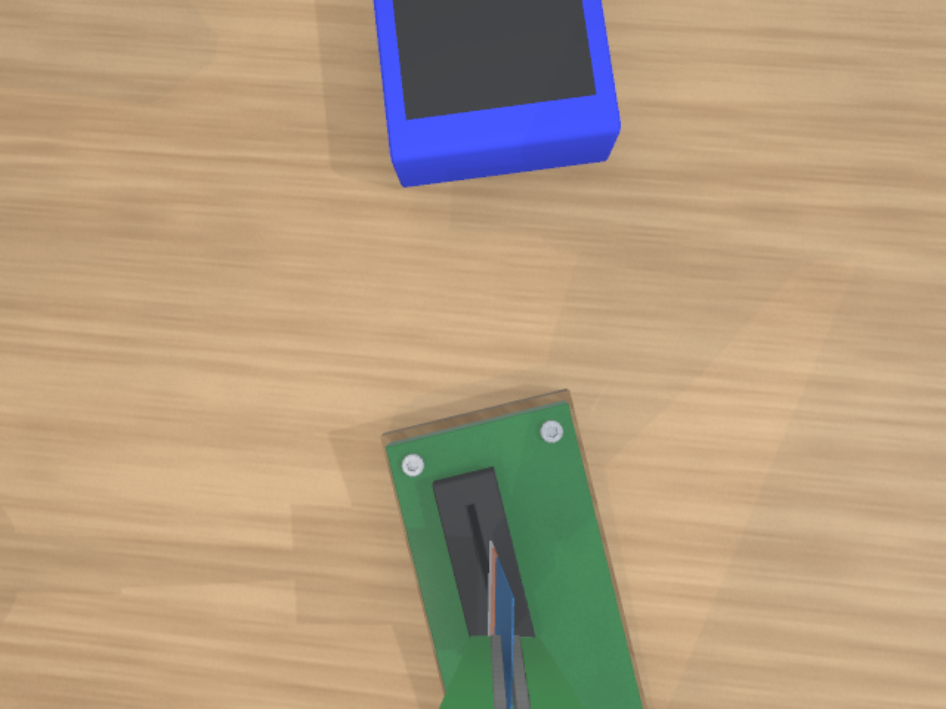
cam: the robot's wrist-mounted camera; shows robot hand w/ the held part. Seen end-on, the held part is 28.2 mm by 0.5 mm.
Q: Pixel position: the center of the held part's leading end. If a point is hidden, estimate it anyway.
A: (489, 604)
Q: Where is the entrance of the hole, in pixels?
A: (485, 568)
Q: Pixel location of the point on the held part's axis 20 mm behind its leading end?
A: (502, 651)
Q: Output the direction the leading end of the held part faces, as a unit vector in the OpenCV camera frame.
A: [-0.10, 0.00, 1.00]
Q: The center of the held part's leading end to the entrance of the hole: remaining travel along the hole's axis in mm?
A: 2.8 mm
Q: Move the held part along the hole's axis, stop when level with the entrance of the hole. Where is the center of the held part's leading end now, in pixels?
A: (489, 598)
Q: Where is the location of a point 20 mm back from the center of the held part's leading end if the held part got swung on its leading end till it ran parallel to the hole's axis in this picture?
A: (491, 652)
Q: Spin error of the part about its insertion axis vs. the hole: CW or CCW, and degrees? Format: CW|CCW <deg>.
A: CW 15
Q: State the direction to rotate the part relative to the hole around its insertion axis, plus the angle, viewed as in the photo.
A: counterclockwise, 15°
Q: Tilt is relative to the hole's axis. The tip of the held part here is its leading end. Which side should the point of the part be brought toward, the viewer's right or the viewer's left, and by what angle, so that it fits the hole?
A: The viewer's right, 6°
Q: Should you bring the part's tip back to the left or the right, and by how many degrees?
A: The right, 6°
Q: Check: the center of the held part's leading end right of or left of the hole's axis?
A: right
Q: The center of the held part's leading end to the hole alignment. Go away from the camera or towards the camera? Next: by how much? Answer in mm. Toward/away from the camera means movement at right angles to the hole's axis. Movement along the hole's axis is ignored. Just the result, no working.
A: 6.9 mm towards
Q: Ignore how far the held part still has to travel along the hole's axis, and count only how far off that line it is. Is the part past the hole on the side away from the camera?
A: Yes
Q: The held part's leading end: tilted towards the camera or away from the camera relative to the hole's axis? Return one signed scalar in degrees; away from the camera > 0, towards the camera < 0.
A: 0
